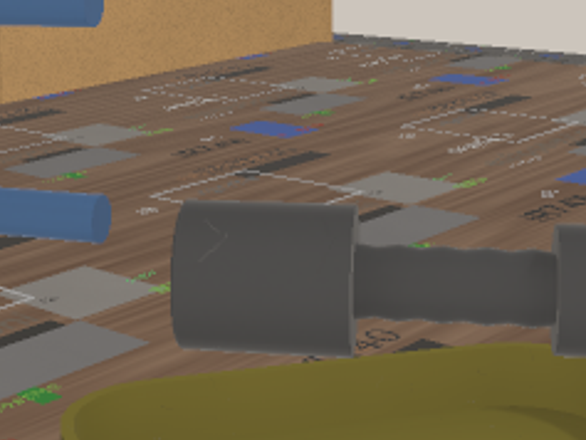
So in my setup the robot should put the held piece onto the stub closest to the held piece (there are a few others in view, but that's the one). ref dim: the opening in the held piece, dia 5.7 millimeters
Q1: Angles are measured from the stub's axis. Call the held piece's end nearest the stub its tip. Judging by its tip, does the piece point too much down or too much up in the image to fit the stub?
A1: down
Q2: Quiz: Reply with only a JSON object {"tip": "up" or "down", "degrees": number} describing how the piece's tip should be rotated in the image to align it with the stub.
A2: {"tip": "up", "degrees": 2.8}
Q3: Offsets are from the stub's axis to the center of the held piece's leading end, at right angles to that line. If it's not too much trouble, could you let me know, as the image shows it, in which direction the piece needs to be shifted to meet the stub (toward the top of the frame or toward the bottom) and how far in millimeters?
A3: Toward the top of the frame, 5.1 mm
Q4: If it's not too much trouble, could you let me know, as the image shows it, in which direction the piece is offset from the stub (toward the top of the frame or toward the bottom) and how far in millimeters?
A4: Toward the bottom of the frame, 5.1 mm
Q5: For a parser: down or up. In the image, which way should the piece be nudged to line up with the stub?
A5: up
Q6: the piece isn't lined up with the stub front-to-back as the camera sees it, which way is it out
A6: back, away from the camera
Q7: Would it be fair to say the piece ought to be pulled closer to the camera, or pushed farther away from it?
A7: pulled
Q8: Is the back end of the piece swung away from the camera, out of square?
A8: Yes
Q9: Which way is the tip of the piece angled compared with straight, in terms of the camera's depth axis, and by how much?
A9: Toward the camera, 9.6°
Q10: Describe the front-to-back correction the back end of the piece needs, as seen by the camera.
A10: Leaning toward the camera
